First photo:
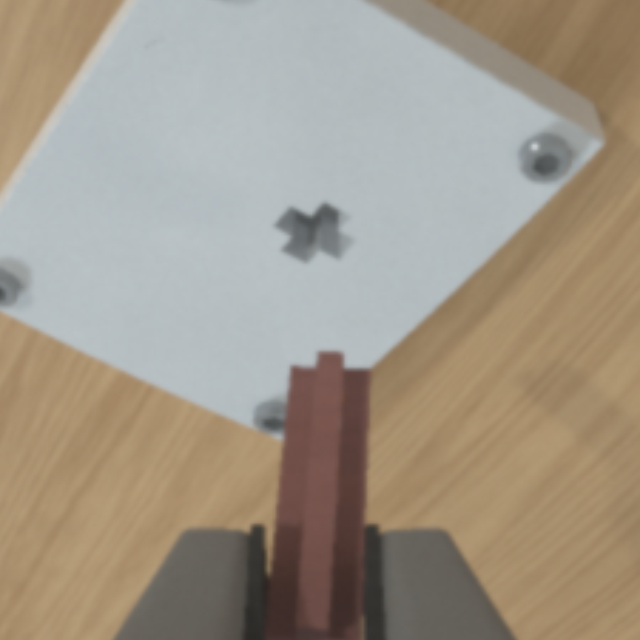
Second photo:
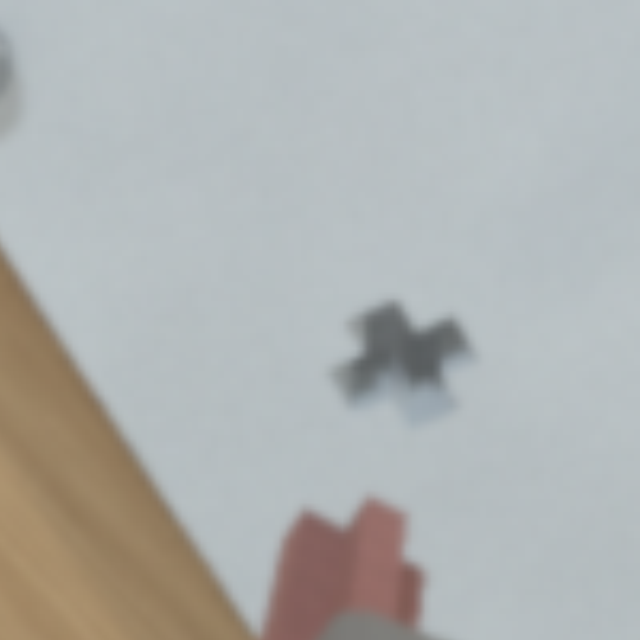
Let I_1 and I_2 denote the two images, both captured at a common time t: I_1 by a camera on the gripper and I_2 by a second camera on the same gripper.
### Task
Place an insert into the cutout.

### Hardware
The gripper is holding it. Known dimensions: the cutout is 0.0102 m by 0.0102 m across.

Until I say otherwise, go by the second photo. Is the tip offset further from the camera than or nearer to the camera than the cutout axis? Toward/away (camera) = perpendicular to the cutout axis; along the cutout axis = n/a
further
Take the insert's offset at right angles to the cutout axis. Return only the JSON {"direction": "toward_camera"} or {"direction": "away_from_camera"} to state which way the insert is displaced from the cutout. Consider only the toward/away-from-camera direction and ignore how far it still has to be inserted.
{"direction": "away_from_camera"}
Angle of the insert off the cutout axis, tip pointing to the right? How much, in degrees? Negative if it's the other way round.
3
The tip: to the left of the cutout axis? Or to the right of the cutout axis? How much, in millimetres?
2.7 mm left
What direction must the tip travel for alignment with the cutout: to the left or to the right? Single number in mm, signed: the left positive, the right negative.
-2.7
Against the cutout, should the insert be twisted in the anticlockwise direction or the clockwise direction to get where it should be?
clockwise
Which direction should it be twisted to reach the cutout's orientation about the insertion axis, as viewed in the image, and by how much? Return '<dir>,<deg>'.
clockwise,34
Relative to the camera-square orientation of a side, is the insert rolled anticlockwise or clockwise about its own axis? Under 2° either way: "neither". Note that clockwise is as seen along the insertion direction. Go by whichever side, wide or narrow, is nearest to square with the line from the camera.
clockwise
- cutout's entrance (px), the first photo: (315,233)
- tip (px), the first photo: (330,374)
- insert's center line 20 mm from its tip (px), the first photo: (320,528)
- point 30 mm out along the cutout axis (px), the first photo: (306,417)
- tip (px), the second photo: (354,555)
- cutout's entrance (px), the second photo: (402,365)
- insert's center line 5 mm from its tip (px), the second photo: (347,597)
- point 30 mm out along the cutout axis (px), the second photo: (395,613)
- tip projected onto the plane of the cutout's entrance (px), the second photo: (364,379)
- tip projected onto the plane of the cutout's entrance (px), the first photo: (334,244)
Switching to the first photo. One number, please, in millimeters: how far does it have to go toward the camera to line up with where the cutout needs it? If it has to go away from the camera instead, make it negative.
+1.8 mm
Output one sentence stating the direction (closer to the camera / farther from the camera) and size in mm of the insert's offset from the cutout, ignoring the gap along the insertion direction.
The insert is 1.8 mm farther from the camera.
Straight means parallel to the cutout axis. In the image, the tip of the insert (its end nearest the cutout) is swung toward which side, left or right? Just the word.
right
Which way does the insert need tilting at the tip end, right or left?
Left
